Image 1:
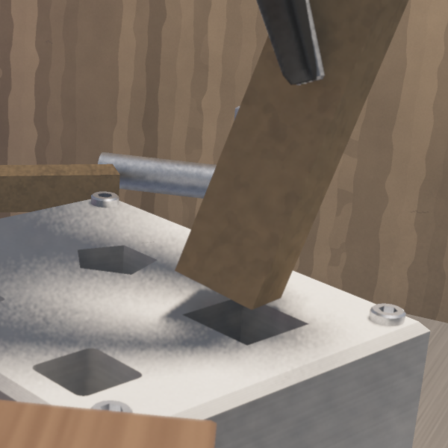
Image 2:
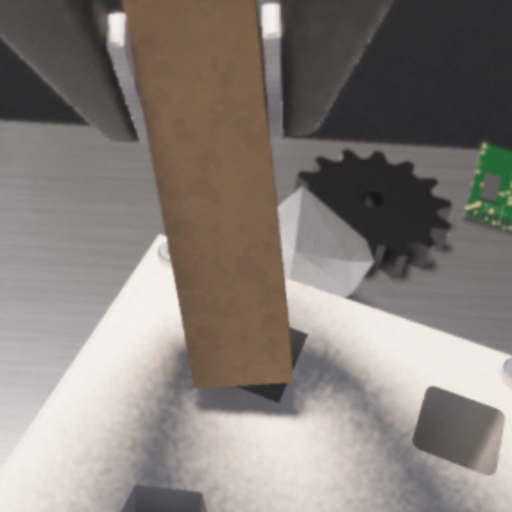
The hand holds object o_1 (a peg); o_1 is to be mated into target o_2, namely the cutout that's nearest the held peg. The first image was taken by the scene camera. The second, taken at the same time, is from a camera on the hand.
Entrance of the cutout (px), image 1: [245, 319]
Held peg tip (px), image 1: [228, 284]
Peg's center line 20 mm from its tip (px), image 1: [272, 178]
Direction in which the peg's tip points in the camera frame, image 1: [-0.35, 0.89, 0.29]
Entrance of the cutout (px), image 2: [250, 351]
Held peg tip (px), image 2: [243, 353]
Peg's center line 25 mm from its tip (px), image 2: [224, 218]
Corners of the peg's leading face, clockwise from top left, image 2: [199, 327], [289, 321], [293, 382], [194, 388]
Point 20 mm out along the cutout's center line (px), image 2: [263, 270]
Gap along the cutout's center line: 5 mm
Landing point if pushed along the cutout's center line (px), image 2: [241, 371]
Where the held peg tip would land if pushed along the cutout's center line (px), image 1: [226, 310]
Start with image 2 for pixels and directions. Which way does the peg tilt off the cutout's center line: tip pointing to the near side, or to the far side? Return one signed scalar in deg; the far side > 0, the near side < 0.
-12.2
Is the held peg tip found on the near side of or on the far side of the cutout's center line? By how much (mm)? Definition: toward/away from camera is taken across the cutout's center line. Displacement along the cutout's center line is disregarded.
4 mm to the near side
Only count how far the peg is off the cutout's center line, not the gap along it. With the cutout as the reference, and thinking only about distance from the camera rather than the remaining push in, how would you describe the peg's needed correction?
Further from the camera
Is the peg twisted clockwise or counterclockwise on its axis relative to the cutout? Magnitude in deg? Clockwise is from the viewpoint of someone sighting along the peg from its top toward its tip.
20.5 degrees counterclockwise
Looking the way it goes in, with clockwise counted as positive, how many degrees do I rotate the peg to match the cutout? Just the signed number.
+20.5
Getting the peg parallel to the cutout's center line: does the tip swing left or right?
Left
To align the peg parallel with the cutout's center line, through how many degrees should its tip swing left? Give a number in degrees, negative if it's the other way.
+13.0
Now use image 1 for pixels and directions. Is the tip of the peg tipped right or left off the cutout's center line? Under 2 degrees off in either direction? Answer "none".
Left
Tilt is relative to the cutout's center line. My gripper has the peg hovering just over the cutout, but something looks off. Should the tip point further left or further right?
Further right.
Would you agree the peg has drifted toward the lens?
No
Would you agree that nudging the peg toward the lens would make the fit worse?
No
